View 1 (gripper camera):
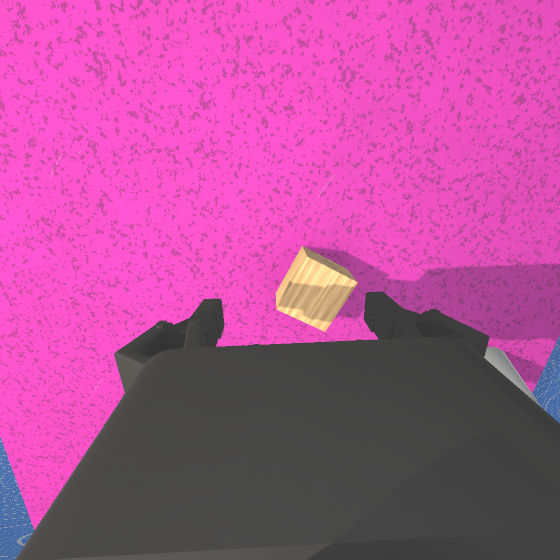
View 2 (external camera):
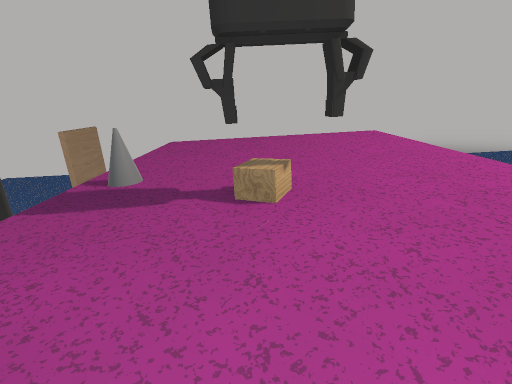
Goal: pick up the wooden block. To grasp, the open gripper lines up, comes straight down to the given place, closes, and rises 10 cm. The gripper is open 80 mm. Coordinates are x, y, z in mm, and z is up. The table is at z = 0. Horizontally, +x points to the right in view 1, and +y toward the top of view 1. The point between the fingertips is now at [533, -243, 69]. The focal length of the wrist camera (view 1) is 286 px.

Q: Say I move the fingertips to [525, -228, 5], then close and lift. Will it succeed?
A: No.

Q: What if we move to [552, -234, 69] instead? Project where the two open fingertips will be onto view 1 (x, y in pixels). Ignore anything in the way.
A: [256, 297] and [399, 291]

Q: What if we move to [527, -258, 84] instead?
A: [209, 350] and [358, 343]

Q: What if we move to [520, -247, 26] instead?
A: [214, 289] and [326, 285]

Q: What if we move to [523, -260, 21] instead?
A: [222, 303] and [329, 298]
